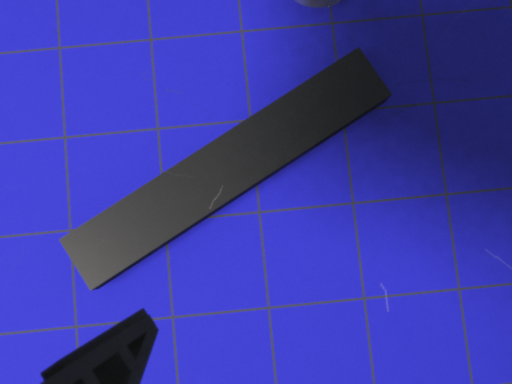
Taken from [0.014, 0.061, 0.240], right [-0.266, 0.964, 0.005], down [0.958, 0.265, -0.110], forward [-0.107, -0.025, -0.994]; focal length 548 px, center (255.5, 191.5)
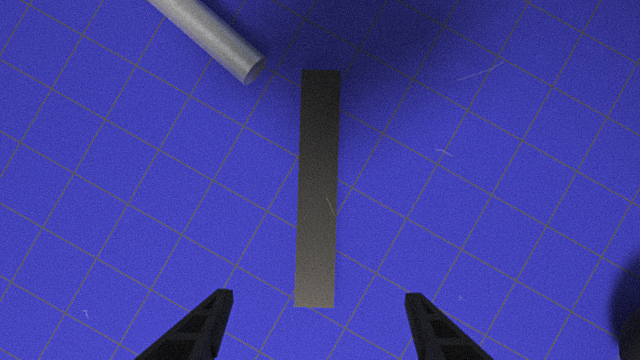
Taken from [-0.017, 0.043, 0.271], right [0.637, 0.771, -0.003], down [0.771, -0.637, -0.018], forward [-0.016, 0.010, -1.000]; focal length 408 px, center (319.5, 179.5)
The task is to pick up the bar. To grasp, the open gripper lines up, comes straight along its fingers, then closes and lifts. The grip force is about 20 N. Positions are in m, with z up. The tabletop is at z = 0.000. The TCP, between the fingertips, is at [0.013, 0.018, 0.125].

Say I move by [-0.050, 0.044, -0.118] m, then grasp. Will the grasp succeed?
Yes.
